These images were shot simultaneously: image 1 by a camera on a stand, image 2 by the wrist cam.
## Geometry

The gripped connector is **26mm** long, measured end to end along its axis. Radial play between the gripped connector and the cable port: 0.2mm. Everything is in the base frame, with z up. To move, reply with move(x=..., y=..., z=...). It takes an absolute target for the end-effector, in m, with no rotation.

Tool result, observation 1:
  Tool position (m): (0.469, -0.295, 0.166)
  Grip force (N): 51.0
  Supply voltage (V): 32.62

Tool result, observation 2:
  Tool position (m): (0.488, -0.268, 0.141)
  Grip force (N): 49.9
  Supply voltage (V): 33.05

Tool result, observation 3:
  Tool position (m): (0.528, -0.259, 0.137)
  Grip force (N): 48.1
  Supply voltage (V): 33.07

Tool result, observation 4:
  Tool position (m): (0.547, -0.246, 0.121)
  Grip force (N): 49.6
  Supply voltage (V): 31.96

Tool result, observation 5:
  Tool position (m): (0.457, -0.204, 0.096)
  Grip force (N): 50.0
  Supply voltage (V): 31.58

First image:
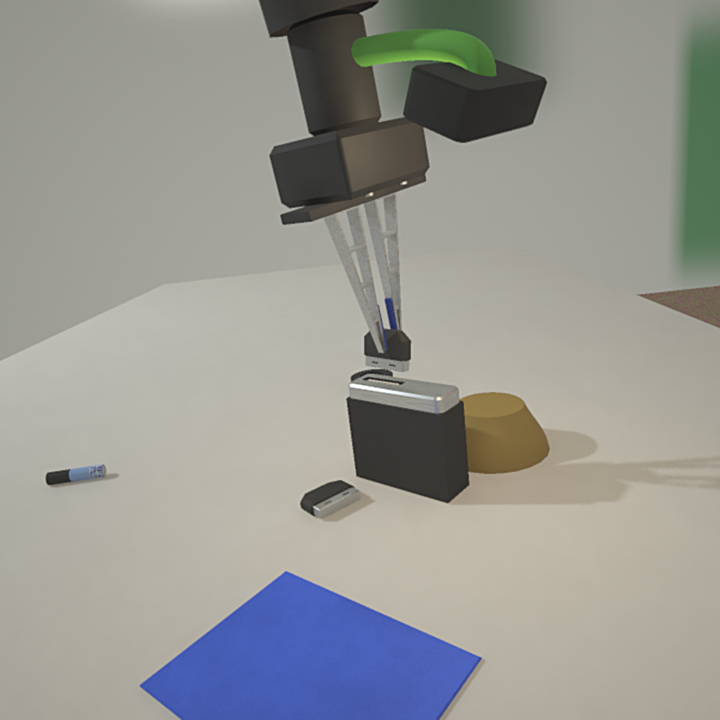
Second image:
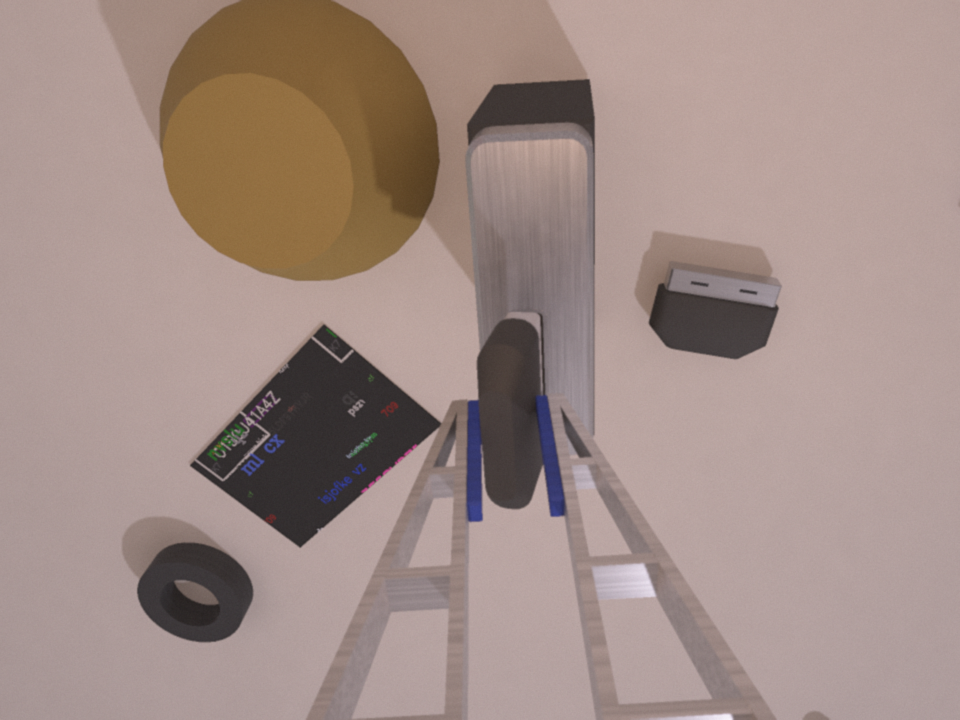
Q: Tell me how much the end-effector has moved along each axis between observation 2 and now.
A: (-0.031, 0.064, -0.045)
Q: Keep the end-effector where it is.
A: move(x=0.457, y=-0.204, z=0.096)
